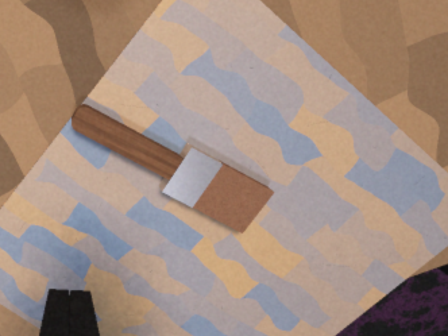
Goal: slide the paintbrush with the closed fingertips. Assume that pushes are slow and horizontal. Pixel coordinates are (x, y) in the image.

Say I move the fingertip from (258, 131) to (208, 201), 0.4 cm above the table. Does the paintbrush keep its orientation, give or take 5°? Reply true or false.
false
